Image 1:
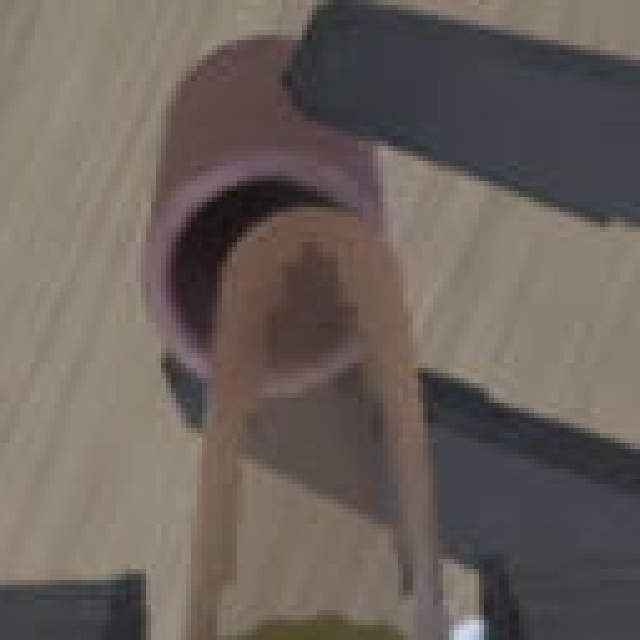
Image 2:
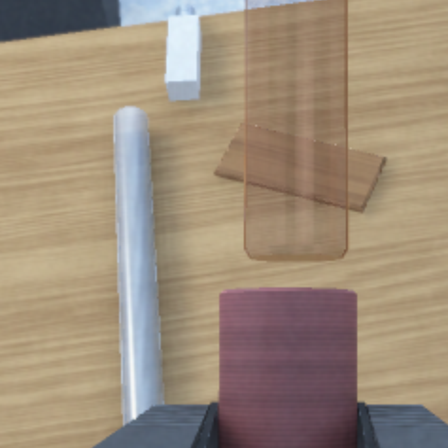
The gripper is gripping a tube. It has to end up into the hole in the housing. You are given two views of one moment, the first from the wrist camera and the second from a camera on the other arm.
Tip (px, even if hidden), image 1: (312, 295)
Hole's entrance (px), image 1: (267, 277)
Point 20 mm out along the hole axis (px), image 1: (265, 366)
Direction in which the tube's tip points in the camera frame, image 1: [0.01, -0.23, 0.97]
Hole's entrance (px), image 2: (288, 291)
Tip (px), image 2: (296, 258)
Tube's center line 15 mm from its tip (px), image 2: (296, 130)
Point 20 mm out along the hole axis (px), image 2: (288, 123)
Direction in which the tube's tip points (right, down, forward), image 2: [0.00, 1.00, -0.07]
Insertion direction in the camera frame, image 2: [0.00, 1.00, -0.06]
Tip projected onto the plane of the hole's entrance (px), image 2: (296, 289)
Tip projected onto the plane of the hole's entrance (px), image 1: (312, 280)
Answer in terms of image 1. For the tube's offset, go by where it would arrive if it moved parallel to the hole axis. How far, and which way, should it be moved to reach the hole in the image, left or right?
2.9 mm left
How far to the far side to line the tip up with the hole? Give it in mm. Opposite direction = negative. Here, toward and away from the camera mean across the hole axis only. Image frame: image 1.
-0.3
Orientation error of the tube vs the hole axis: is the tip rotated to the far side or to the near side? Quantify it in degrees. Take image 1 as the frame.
0 deg
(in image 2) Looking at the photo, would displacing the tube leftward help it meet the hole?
Yes
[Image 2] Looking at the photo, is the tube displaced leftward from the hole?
No
